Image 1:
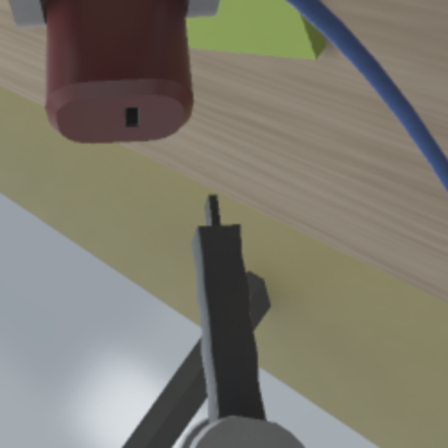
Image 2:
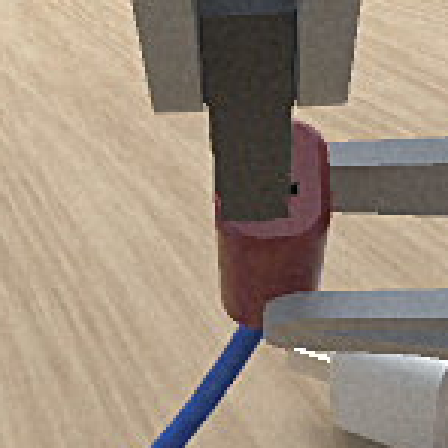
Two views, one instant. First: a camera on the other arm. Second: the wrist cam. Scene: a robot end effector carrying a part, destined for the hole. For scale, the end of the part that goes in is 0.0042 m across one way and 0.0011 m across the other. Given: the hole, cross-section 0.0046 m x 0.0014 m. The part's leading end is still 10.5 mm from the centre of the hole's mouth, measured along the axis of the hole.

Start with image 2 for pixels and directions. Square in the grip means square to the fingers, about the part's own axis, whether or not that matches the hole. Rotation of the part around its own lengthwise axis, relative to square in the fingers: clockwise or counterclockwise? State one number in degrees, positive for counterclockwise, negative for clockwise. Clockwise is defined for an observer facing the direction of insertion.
0
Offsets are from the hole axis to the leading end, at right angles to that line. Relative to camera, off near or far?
Near
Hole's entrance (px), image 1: [132, 117]
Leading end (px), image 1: [210, 199]
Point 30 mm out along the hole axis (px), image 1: [144, 358]
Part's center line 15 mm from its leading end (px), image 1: [224, 319]
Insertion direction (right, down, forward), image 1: [-0.02, -0.93, 0.37]
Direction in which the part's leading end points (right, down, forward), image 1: [-0.03, -0.93, 0.36]
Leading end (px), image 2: [253, 218]
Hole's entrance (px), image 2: [278, 189]
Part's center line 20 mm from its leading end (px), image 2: [250, 115]
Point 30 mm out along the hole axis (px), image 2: [287, 28]
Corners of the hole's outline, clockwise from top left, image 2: [260, 185], [296, 183], [297, 193], [260, 195]
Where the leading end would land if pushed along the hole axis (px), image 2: [253, 259]
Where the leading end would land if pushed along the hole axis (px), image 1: [202, 127]
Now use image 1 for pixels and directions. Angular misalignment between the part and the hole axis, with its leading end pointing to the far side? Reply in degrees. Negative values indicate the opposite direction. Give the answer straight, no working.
-1
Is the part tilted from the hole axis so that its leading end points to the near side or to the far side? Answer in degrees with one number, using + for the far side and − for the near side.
-1
